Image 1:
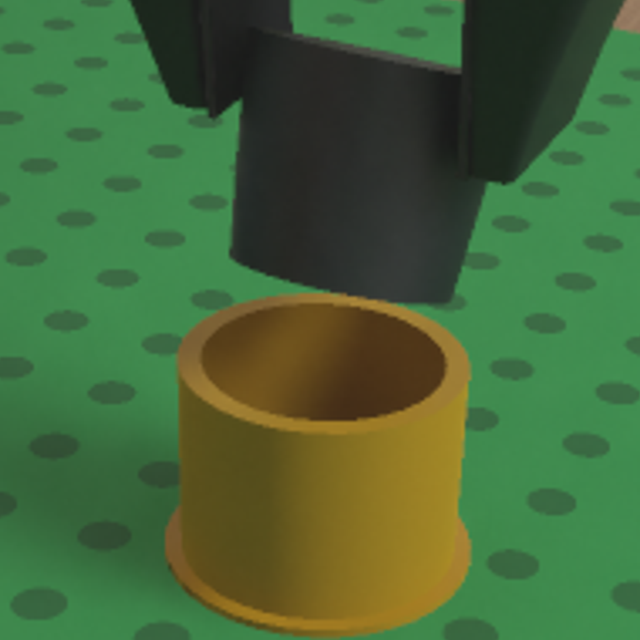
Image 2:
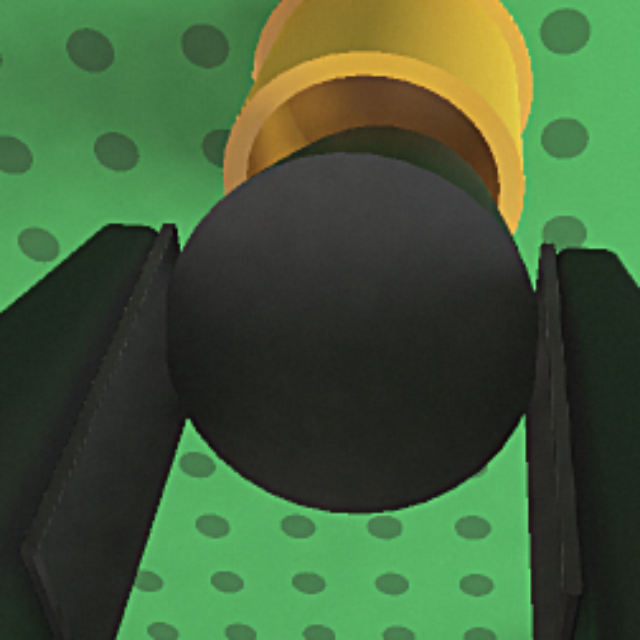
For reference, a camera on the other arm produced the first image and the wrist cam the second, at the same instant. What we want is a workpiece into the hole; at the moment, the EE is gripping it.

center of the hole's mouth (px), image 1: [324, 359]
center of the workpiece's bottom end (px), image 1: [341, 276]
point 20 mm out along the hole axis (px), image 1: [329, 194]
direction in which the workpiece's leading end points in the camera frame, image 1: [-0.20, 0.92, 0.34]
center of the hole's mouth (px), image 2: [372, 189]
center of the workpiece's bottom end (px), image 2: [379, 247]
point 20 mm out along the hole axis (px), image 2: [350, 306]
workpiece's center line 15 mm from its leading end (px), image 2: [363, 299]
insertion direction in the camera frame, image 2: [0.06, -0.48, 0.88]
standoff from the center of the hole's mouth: 10.8 mm
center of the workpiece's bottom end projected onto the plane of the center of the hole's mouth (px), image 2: [388, 190]
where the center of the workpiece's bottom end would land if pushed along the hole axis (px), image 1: [338, 363]

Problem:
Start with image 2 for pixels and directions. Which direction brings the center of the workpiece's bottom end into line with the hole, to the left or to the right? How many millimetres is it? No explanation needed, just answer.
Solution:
1.8 mm left

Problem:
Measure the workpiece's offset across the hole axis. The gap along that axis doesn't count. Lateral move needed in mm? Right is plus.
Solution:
-1.8 mm

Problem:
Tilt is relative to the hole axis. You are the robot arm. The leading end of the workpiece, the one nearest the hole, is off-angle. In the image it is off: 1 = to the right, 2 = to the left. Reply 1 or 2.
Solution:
1

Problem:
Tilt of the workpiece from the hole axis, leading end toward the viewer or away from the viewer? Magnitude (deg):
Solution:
19° away

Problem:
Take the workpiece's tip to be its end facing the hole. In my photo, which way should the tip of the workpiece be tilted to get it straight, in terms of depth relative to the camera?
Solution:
Toward the camera

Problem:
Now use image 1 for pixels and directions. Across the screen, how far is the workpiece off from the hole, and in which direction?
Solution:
1.6 mm to the right

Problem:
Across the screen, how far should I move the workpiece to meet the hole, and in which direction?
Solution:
1.6 mm to the left

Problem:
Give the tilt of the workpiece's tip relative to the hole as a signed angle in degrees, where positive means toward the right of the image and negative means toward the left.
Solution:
-9°
